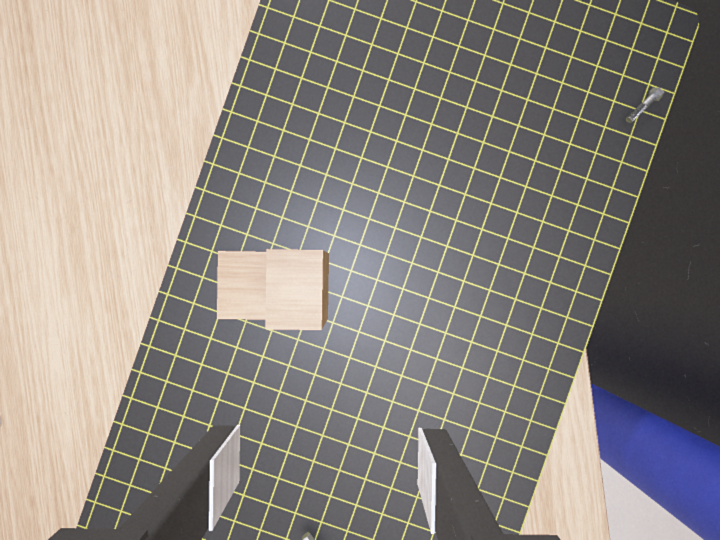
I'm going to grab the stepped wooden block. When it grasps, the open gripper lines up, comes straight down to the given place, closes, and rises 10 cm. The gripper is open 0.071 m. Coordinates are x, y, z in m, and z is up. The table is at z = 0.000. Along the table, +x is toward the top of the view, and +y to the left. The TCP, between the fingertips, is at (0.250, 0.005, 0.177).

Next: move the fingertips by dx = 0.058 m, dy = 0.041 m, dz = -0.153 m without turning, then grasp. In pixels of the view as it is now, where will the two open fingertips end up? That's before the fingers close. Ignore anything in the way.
(245, 288) and (336, 290)

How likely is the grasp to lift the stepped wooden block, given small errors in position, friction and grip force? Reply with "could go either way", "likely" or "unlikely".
likely
